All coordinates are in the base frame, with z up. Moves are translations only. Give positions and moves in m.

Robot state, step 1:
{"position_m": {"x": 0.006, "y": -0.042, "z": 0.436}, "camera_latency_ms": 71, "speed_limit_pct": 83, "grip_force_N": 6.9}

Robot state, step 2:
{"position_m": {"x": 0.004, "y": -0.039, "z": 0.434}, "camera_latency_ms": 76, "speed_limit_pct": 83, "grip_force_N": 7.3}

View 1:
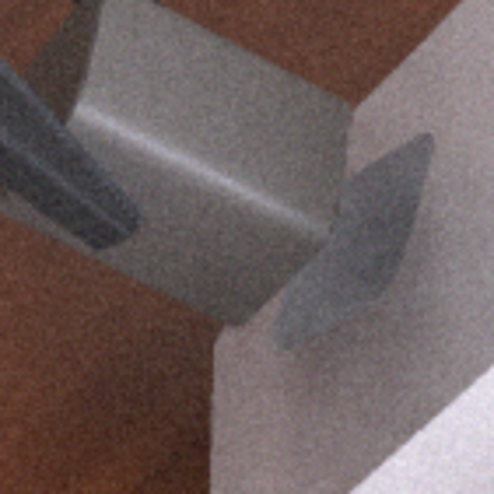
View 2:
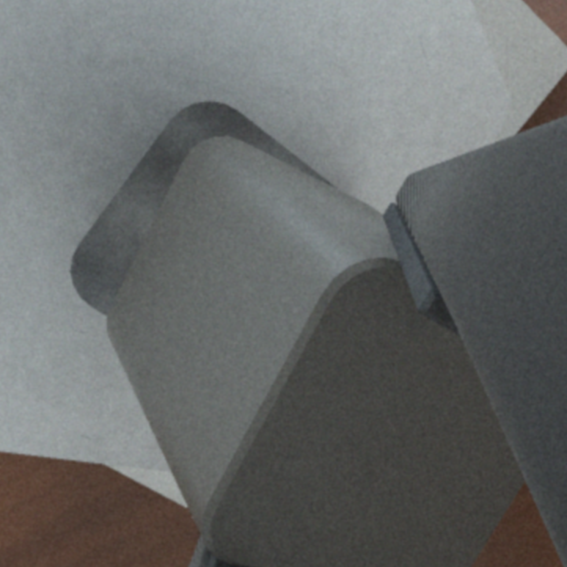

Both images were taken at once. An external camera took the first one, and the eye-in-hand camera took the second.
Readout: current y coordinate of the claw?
-0.039
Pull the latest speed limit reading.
83%
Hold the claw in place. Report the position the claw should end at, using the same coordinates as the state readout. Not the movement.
{"x": 0.004, "y": -0.039, "z": 0.434}
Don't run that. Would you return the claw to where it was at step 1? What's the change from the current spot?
{"x": 0.002, "y": -0.003, "z": 0.002}
